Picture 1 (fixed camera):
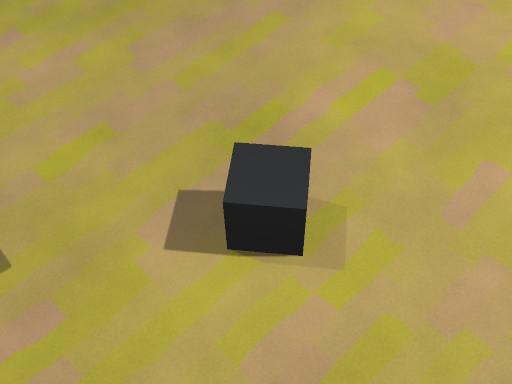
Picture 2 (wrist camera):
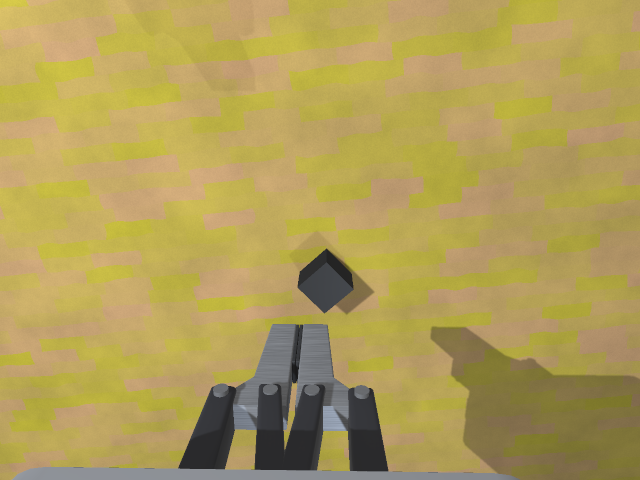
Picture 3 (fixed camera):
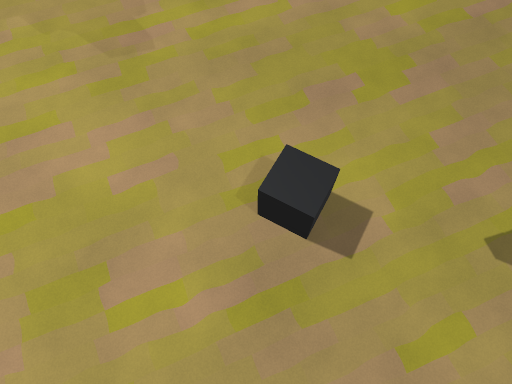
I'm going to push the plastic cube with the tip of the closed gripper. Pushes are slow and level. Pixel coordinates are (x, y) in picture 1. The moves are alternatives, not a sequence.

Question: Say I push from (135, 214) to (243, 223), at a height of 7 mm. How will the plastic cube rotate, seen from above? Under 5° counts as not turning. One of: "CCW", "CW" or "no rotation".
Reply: CCW

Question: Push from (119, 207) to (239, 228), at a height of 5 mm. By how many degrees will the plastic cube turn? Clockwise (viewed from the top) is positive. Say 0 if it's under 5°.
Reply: -7

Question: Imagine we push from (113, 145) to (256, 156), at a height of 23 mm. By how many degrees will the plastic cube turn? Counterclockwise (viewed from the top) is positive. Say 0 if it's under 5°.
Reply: -32

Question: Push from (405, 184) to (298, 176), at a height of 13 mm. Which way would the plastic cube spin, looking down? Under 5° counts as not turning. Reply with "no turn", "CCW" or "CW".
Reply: CCW

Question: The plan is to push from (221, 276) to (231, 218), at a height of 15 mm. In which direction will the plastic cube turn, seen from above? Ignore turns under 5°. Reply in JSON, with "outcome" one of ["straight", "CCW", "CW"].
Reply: {"outcome": "CW"}

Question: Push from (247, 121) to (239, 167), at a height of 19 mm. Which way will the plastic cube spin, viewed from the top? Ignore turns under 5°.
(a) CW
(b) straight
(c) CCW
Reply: c
